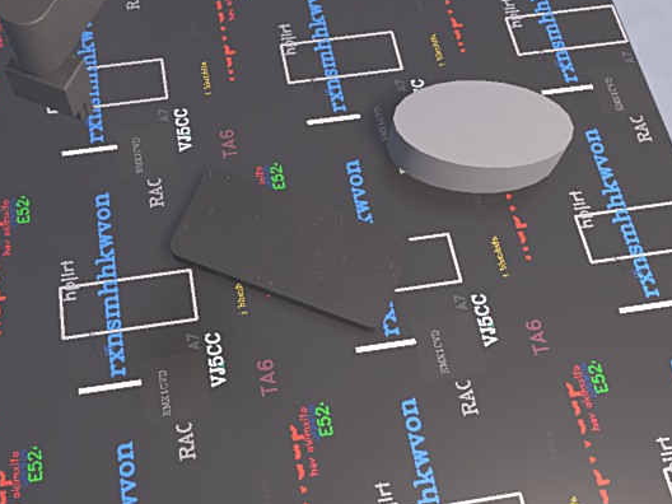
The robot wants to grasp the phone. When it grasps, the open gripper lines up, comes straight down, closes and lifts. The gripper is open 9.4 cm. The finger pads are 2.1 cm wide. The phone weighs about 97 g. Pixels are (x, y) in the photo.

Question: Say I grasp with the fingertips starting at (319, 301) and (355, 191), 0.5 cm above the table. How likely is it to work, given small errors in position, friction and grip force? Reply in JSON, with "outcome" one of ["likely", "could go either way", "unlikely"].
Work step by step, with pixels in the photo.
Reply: Way in: a finger hits the phone at (301, 301).
Answer: {"outcome": "unlikely"}
